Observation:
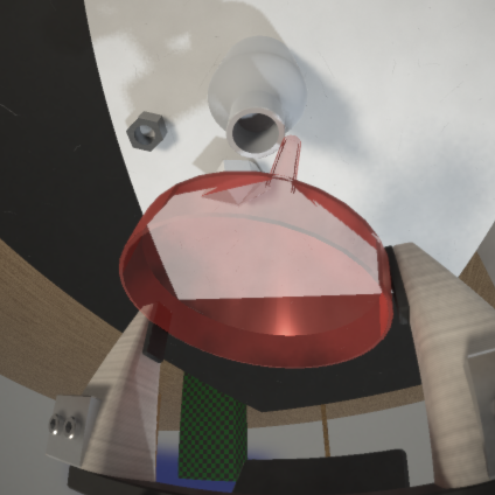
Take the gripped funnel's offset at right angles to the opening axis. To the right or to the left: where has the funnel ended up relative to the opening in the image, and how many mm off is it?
To the right, 12.8 mm

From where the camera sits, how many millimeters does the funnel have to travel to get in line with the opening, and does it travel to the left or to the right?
12.8 mm, to the left

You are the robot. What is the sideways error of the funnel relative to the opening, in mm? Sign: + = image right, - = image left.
+12.8 mm

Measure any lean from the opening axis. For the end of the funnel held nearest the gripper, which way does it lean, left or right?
left

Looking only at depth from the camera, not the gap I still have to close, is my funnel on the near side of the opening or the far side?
It's on the far side.

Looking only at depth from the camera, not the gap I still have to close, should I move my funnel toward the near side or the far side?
Toward the near side.

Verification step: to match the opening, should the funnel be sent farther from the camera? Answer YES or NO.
NO
